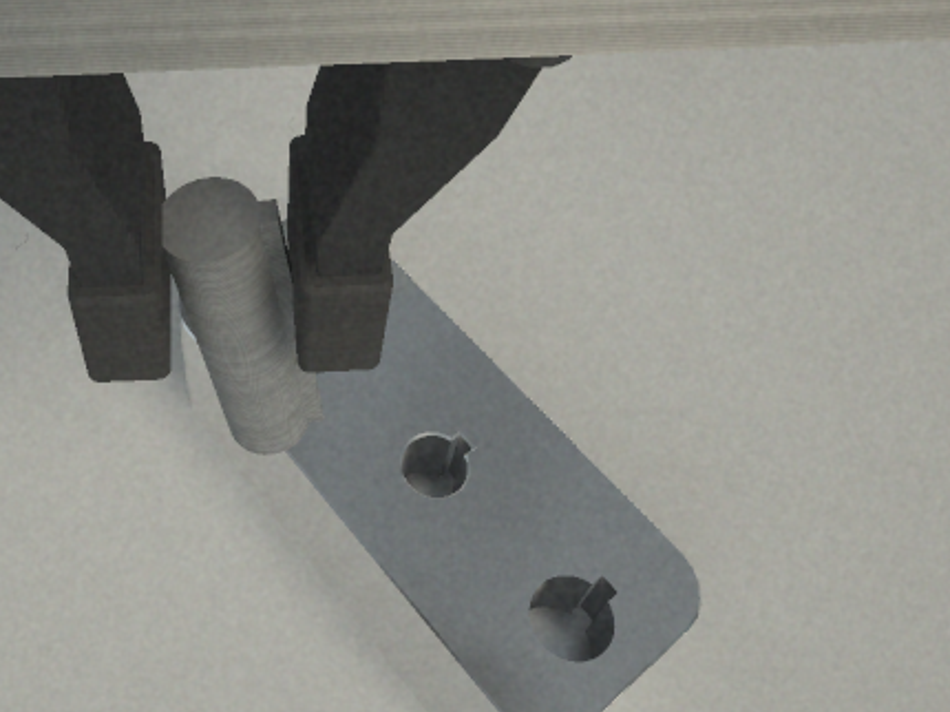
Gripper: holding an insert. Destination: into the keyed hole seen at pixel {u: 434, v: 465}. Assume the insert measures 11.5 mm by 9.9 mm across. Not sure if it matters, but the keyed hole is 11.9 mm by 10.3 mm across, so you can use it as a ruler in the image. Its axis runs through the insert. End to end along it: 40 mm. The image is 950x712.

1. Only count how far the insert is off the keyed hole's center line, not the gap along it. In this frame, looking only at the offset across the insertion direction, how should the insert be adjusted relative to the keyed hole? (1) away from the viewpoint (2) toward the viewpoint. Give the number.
1

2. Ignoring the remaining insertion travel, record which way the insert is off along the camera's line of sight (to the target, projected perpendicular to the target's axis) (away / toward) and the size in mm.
Toward, 17.0 mm

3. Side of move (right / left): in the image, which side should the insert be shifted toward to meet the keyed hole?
Right

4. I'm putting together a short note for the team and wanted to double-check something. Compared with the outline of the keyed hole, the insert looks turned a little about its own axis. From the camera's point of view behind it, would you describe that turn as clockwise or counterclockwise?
Clockwise

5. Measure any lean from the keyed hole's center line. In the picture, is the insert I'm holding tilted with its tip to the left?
No

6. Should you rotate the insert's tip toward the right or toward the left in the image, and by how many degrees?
Toward the left, 8.5°

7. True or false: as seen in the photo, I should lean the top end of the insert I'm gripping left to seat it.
False
